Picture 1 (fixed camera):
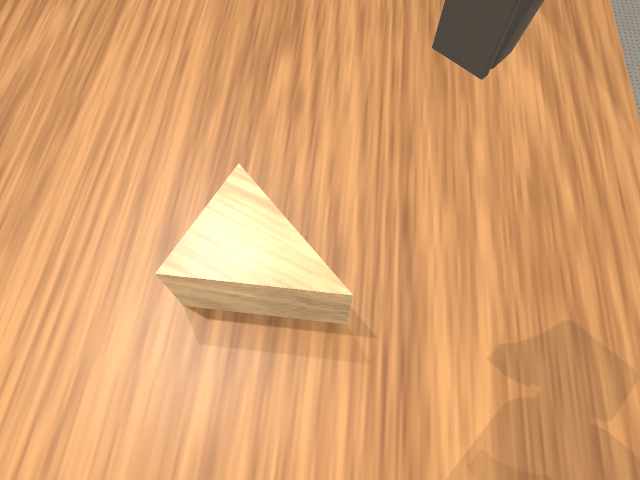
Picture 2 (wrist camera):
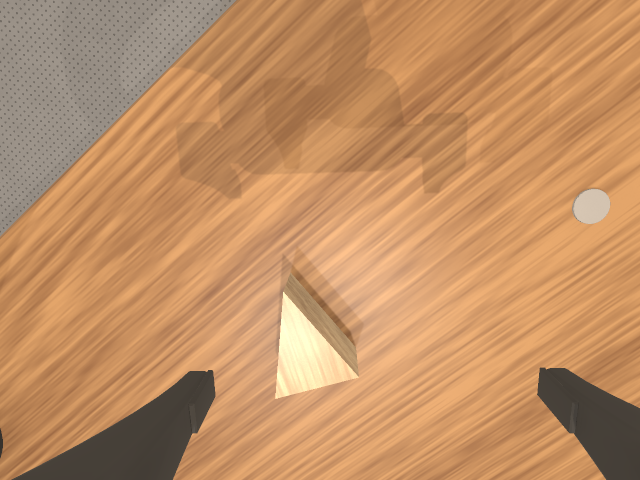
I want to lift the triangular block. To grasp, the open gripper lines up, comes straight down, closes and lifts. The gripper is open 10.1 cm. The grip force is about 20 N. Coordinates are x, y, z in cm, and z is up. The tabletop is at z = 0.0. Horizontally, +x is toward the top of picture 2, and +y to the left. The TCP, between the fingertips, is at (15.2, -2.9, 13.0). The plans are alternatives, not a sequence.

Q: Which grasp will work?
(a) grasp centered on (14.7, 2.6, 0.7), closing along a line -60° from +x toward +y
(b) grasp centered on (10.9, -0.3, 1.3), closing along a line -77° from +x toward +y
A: (b)

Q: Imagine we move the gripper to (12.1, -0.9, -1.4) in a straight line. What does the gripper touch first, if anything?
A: The table

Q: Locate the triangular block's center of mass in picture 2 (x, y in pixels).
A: (308, 342)

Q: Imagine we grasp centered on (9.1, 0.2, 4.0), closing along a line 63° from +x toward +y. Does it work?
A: No
